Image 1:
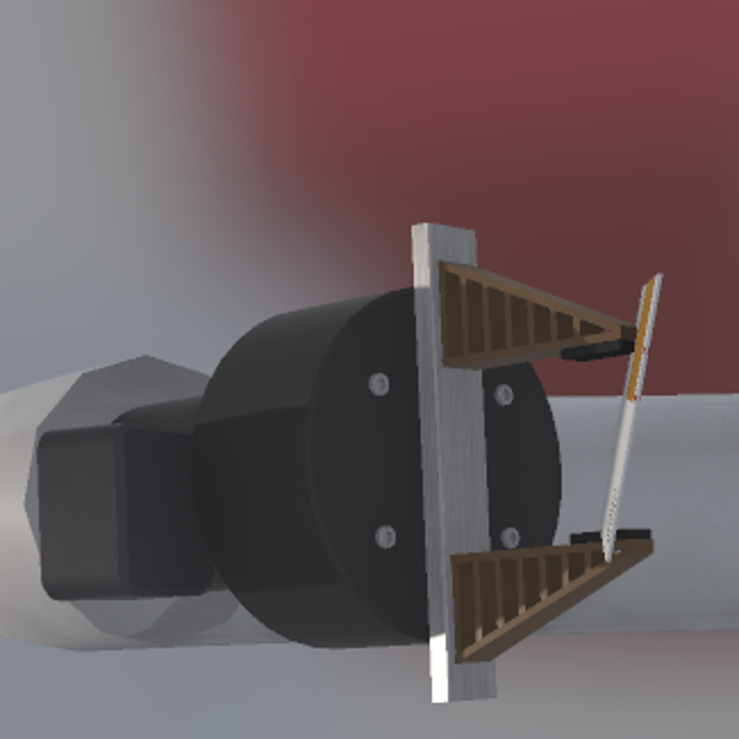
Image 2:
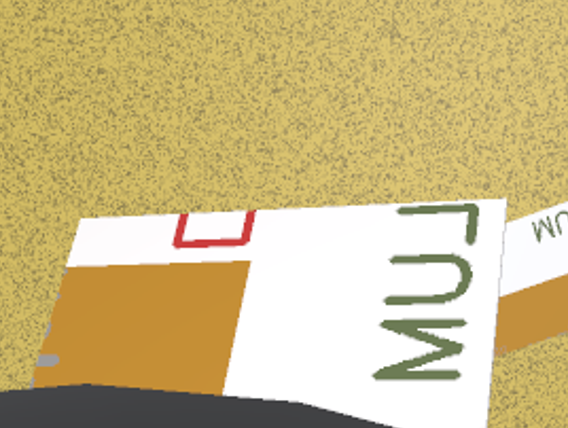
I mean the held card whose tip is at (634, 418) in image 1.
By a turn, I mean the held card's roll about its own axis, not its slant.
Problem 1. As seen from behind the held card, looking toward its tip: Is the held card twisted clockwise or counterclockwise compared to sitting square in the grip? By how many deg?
counterclockwise, 12.9°
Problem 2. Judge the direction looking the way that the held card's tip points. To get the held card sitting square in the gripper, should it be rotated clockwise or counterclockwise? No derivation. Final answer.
clockwise
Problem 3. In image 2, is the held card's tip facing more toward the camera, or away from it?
away
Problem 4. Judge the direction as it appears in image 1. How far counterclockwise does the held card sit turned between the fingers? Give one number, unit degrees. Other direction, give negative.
-12.9
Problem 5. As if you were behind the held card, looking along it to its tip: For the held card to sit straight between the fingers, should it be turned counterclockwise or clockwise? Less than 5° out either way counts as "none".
clockwise
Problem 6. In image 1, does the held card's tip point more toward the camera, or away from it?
toward
